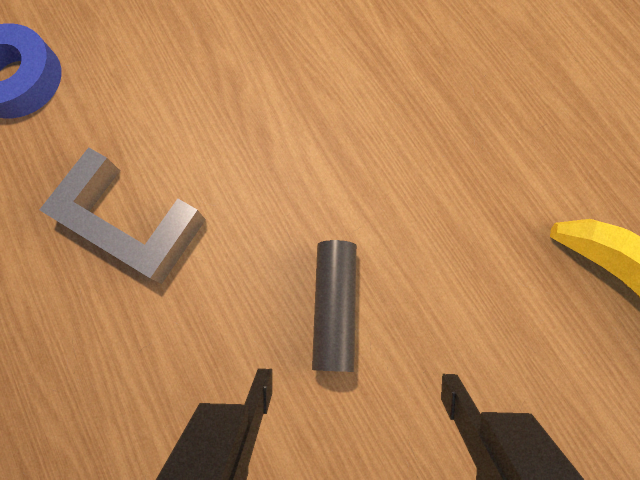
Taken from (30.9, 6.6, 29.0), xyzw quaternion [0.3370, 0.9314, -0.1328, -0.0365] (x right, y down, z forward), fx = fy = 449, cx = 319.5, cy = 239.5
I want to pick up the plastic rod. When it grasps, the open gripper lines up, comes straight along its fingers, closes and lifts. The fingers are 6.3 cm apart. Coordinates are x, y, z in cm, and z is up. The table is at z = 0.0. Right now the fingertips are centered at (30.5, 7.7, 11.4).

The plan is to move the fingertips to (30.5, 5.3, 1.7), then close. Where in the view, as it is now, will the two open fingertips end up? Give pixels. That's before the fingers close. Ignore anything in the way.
(267, 343) and (374, 346)

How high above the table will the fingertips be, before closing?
1.7 cm

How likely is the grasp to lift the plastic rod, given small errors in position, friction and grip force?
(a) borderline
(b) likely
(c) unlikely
b

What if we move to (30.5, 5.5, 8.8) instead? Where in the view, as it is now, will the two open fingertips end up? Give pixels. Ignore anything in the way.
(249, 339) and (392, 343)

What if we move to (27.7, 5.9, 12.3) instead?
(298, 293) and (468, 298)

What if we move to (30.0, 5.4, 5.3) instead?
(266, 335) and (388, 339)

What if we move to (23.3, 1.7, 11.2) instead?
(318, 159) and (465, 161)

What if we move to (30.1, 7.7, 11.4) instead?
(281, 373) and (449, 378)

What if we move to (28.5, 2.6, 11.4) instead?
(234, 248) and (390, 251)

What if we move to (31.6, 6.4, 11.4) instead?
(229, 373) and (396, 378)

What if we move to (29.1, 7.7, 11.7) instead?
(301, 356) and (471, 360)
